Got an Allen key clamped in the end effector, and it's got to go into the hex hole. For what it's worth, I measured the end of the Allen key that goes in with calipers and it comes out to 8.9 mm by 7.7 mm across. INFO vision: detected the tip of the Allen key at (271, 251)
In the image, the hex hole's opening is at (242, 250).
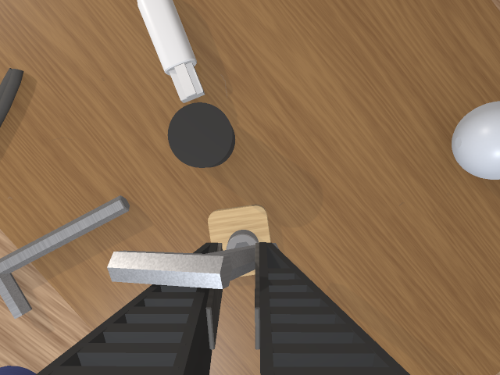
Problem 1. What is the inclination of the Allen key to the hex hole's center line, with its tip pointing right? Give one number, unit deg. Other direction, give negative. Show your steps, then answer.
Tip at (271, 251)
50 mm back along its center line: (239, 261)
If it were straight, that would be at (280, 291)
The difference has a component of 40.8 px left
At about 3.15 px/mm, that's 40.8 / 3.15 = 13.0 mm
Its back end leans asin(13.0 / 50) = 15° that way, so its tip points right
Answer: 15
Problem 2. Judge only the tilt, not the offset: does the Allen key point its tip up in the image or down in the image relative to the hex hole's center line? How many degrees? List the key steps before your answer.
Tip at (271, 251)
50 mm back along its center line: (239, 261)
If it were straight, that would be at (280, 291)
The difference has a component of 27.4 px up in the image
At about 3.08 px/mm, that's 27.4 / 3.08 = 8.9 mm
Its back end leans asin(8.9 / 50) = 10° that way, so its tip points down in the image
Answer: Down, 10°
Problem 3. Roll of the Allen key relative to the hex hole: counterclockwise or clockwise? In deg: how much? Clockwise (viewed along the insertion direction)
Clockwise, 8°
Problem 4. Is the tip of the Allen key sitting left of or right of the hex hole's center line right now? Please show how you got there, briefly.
Tip at (271, 251), hex hole at (242, 250)
Gap along the axis ≈ 3.3 mm
Pushed straight in, it lands at (270, 249)
Its miss has a component of 28.1 px right
Scale that way ≈ 2.11 px/mm
Offset = 28.1 / 2.11 = 13.3 mm
Answer: Right
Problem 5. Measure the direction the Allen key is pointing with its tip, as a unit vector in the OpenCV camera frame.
[0.26, 0.10, 0.96]
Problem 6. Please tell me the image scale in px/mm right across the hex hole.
2.1
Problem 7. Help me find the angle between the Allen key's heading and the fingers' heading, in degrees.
34°
